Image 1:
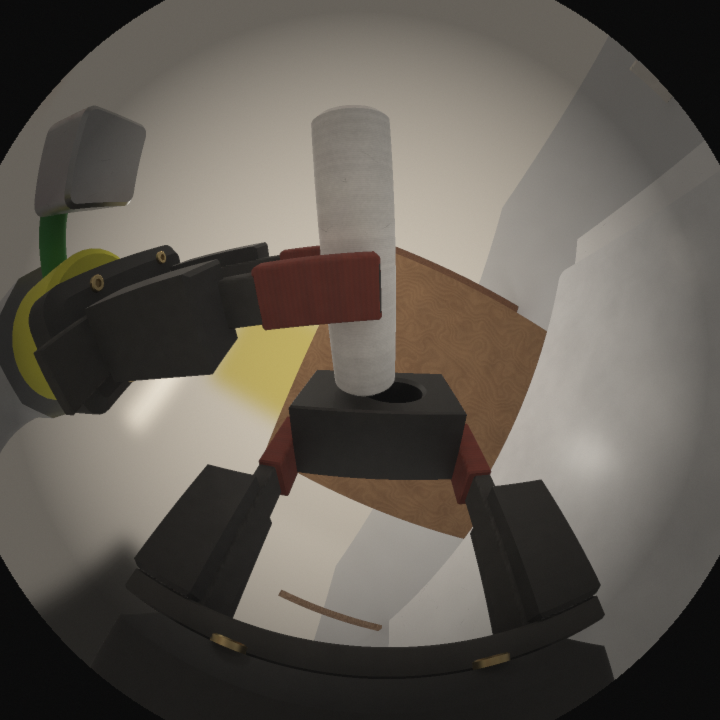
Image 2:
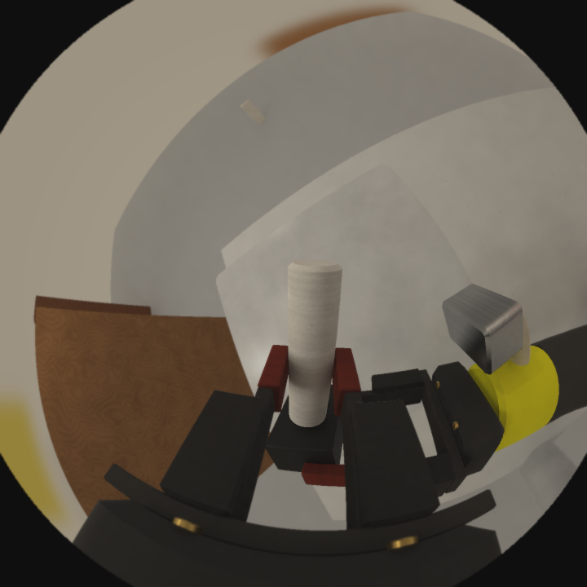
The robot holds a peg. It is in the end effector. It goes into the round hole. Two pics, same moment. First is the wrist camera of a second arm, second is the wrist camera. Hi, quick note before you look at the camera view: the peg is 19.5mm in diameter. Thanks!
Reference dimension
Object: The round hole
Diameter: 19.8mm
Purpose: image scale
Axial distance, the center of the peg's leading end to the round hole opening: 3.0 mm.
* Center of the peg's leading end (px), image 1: (365, 380)
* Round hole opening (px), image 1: (393, 388)
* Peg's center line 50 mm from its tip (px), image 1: (356, 218)
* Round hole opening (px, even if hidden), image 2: (310, 406)
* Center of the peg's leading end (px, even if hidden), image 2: (307, 414)
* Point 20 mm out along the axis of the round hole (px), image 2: (302, 380)
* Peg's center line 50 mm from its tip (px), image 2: (312, 334)
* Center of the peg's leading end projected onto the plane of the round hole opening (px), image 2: (308, 418)
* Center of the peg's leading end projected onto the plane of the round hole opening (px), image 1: (364, 389)
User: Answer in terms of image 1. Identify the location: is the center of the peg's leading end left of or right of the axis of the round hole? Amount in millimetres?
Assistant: Left, 10 mm
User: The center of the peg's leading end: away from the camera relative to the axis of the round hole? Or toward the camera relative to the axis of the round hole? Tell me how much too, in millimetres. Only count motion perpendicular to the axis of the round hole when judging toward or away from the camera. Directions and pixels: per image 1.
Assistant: Toward, 1 mm
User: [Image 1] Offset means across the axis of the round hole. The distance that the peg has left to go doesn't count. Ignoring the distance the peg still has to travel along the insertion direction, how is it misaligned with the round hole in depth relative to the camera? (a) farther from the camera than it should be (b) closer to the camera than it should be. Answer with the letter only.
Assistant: b
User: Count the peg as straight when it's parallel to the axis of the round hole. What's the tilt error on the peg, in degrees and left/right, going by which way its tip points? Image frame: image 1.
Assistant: 2° right
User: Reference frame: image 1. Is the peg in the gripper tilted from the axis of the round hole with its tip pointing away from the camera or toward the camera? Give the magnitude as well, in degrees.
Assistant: Away, 15°
